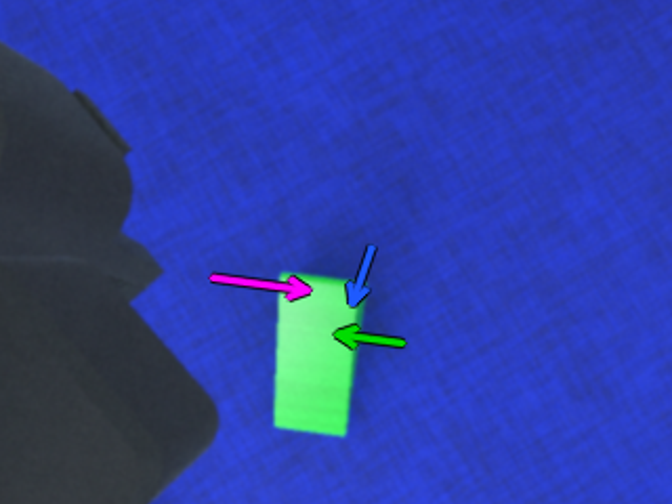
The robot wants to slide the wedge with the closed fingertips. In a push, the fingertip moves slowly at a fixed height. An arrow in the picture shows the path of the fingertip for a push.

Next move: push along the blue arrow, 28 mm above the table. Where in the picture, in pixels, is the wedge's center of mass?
[320, 333]

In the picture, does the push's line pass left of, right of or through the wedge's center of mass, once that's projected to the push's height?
Right of it

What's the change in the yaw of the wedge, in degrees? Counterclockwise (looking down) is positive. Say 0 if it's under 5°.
-14
